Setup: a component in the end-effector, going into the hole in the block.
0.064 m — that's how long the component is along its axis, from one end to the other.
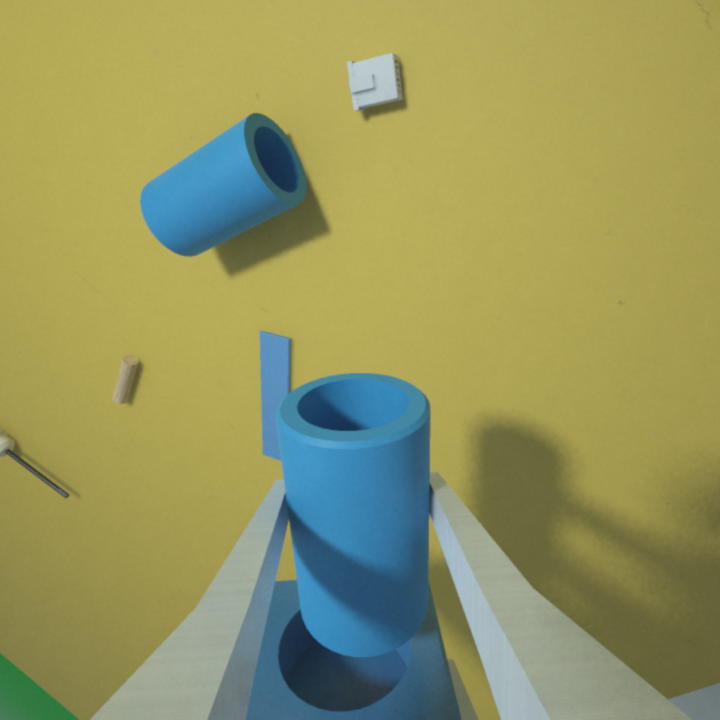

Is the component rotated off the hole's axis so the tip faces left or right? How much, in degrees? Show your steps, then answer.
Tip at (364, 595)
50 mm back along its center line: (355, 451)
If it were straight, that would be at (356, 444)
The difference has a component of 1.6 px left
At about 3.85 px/mm, that's 1.6 / 3.85 = 0.4 mm
Its rear end leans asin(0.4 / 50) = 0° that way
So: 0°
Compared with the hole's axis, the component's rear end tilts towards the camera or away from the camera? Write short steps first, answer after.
If it were straight, the component would be seen about 45° from end-on
It's seen about 41° from end-on
Its rear end leans 45 - 41 = 4° towards the camera, so its tip points away from the camera
So: Towards
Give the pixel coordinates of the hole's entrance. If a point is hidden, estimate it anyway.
(344, 642)
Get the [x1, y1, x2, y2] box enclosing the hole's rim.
[278, 590, 411, 711]
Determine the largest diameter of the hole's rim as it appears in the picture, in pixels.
134 px
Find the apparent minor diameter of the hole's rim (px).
119 px
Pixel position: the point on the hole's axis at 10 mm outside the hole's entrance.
(343, 617)
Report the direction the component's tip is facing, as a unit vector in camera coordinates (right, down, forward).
[0.04, 0.93, 0.37]
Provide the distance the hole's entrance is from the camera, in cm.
16.6 cm
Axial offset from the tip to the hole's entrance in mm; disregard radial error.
17.6 mm
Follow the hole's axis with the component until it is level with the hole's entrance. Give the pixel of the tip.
(366, 640)
